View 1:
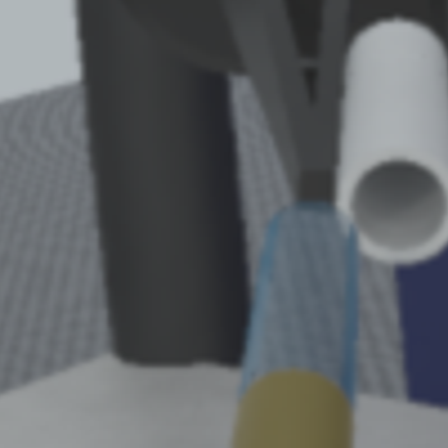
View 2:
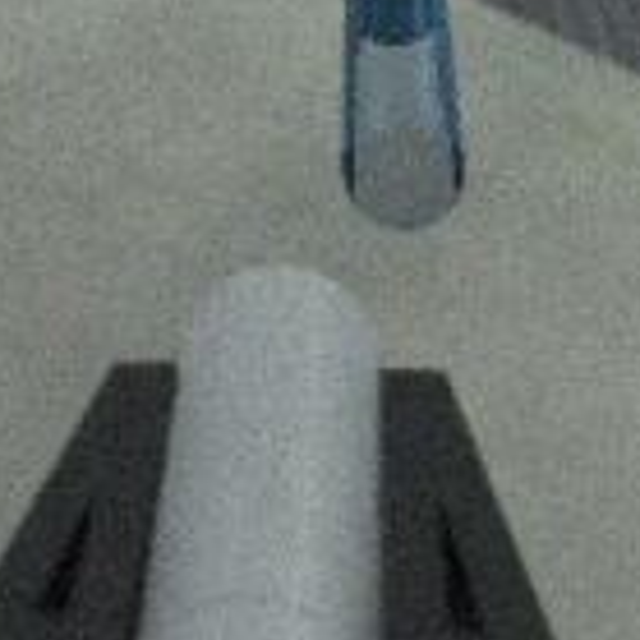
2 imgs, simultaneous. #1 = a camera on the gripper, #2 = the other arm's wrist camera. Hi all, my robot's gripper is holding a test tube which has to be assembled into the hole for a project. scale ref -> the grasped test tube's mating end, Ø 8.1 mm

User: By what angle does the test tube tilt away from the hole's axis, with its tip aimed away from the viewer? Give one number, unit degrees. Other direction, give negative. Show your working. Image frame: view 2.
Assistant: Tip at (403, 179)
30 mm back along its center line: (396, 21)
If it were straight, that would be at (396, 21)
The difference has a component of 0.0 px away from the viewer
At about 11.95 px/mm, that's 0.0 / 11.95 = 0.0 mm
Its tail end leans asin(0.0 / 30) = 0° that way
Answer: 0

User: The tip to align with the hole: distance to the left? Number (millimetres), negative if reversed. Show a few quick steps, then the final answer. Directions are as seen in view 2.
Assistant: Tip at (403, 179), hole at (280, 352)
Gap along the axis ≈ 18.5 mm
Pushed straight in, it lands at (409, 310)
Its miss has a component of 128.7 px to the right
Scale that way ≈ 17.33 px/mm
Offset = 128.7 / 17.33 = 7.4 mm
Answer: 7.4

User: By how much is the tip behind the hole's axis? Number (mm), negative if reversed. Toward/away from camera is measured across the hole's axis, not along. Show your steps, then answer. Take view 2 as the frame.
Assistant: View 2: tip at (403, 179), hole at (280, 352)
View 1: tip at (311, 242), hole at (399, 205)
Let g be the gap along the axis, d the offset away from view 2's camera, and s the offset to the right in view 2
s ≈ 7.4 mm
In view 2 it looks 12.0 mm out along the axis: 0.48 g - 0.88 d + 0.05 s = 12.0
In view 1 it looks 3.0 mm out along the axis: 0.34 g + 0.94 d - 0.03 s = 3.0
Solving: g = 18.3 mm, d = -3.2 mm
Answer: -3.2
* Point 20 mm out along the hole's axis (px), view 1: (400, 285)
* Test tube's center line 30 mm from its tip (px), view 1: (297, 391)
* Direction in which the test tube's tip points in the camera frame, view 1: [0.15, -0.29, 0.95]
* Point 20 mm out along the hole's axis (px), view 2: (290, 208)
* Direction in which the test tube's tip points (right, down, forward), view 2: [-0.16, 0.29, -0.94]
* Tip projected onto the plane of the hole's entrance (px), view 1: (318, 171)

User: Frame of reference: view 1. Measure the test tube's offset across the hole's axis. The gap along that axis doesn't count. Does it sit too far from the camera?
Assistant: No.

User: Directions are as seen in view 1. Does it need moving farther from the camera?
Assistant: Yes.
